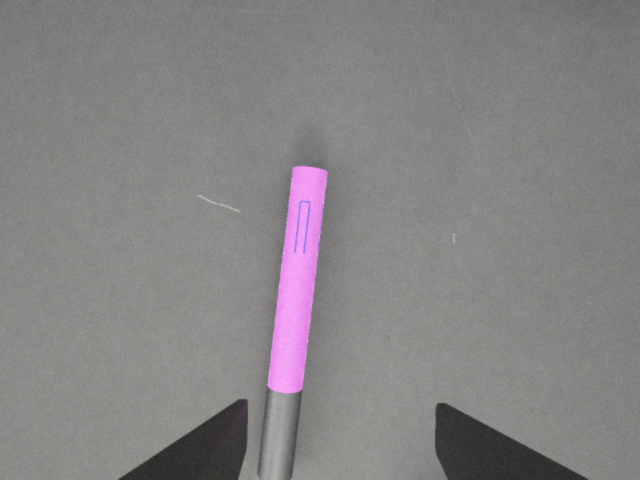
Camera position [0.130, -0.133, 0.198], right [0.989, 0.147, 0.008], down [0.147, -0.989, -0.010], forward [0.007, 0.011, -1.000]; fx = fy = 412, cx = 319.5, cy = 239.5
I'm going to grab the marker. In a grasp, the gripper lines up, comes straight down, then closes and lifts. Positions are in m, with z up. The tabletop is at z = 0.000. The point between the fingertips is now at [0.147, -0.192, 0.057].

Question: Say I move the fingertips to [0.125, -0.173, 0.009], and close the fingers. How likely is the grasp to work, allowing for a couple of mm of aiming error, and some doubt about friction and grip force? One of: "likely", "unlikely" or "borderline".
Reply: borderline

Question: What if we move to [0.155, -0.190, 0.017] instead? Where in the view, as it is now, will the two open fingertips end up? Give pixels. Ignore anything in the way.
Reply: [281, 380] and [427, 383]

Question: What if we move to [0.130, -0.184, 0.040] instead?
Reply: [214, 377] and [381, 380]
